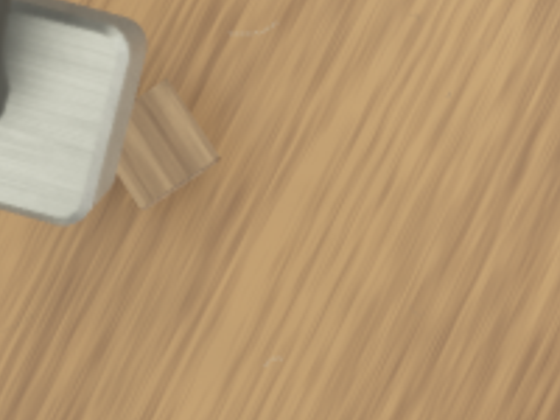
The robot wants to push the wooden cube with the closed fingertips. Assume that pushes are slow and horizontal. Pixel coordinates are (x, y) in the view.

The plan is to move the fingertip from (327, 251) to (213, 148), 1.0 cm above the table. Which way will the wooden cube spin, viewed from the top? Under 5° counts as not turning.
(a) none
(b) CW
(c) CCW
c
